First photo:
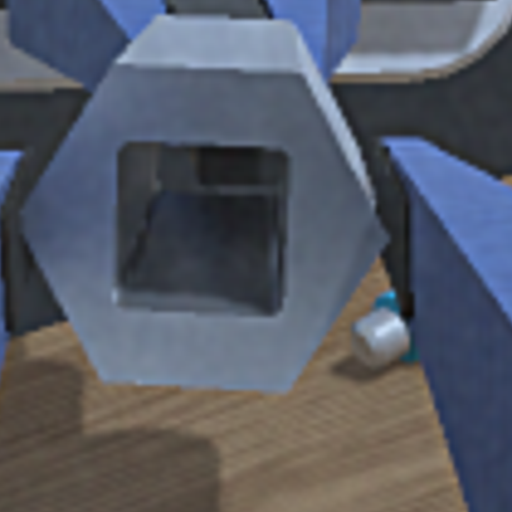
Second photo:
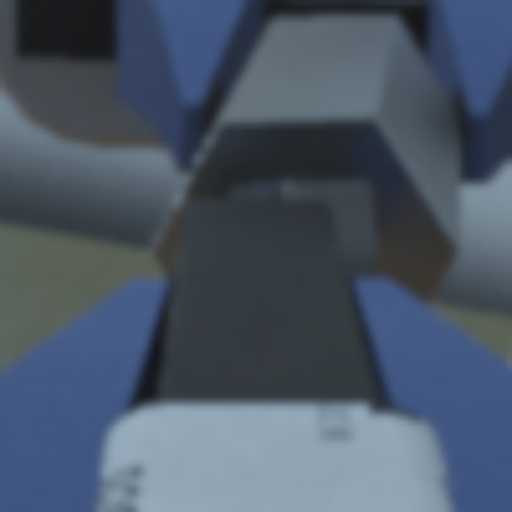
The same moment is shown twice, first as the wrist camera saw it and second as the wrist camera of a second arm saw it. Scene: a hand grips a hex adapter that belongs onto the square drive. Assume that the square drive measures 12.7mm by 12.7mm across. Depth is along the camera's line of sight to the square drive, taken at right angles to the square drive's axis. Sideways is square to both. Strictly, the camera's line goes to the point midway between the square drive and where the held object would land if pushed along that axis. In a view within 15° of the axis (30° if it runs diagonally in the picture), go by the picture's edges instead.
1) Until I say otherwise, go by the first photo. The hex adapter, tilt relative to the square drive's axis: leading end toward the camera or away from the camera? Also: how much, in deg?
away, 8°
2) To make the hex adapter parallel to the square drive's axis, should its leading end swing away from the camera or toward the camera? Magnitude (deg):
toward, 8°
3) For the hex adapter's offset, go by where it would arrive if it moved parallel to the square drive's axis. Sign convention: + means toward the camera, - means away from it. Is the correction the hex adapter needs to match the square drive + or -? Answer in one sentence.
The correction is -.
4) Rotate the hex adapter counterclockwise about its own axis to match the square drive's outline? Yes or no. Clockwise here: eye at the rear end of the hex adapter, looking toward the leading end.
yes
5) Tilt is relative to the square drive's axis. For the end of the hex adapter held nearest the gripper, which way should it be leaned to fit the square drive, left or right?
right
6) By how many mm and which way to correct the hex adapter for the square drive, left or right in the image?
3.6 mm right
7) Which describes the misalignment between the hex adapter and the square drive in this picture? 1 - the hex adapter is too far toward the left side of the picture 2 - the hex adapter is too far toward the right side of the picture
1
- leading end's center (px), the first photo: [219, 133]
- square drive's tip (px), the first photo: [254, 129]
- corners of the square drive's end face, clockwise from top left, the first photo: [196, 74], [312, 71], [311, 184], [197, 187]
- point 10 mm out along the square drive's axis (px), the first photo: [266, 152]
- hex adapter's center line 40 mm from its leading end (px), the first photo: [205, 207]
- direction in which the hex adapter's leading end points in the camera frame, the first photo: [0.08, -0.11, 0.99]
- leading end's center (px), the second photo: [303, 251]
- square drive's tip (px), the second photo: [257, 270]
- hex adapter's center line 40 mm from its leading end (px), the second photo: [333, 137]
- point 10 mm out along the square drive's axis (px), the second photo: [256, 244]
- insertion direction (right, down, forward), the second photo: [0.01, 0.19, -0.98]
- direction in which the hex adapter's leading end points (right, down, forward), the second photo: [-0.11, 0.28, -0.95]
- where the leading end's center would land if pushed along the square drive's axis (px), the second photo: [305, 262]
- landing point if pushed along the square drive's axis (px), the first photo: [216, 124]
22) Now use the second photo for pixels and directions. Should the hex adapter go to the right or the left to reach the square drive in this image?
The left
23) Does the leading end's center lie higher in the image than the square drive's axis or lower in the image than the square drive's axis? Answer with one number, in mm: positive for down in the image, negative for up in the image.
-0.7
